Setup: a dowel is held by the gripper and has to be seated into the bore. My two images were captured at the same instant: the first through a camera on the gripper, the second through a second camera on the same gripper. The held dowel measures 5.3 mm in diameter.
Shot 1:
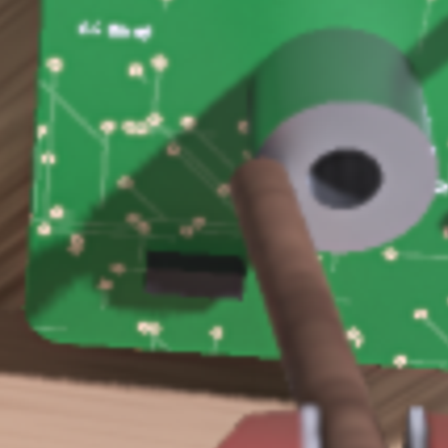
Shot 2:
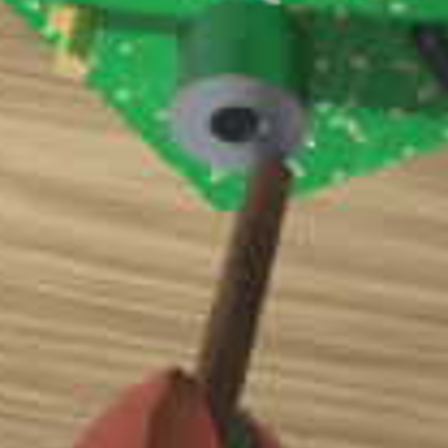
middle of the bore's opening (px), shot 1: [344, 179]
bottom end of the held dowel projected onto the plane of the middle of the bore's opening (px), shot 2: [271, 163]
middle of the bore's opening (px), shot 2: [237, 125]
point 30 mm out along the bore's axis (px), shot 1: [377, 422]
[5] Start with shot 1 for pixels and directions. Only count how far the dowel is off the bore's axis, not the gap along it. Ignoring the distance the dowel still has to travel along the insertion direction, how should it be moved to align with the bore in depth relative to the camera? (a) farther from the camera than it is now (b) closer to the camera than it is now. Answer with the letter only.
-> a
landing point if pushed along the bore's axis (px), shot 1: [258, 172]
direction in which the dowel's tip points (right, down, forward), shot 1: [-0.13, -0.51, 0.85]
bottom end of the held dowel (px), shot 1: [259, 183]
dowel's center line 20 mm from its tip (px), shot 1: [307, 328]
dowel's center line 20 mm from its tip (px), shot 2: [237, 308]
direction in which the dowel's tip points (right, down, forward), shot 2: [0.29, -0.70, 0.65]
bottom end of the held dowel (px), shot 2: [270, 174]
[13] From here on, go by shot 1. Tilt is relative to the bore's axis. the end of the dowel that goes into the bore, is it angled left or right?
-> left
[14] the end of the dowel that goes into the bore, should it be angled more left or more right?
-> right
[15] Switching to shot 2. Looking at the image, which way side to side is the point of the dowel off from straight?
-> Right
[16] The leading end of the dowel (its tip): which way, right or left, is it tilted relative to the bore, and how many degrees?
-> Right, 7.2°
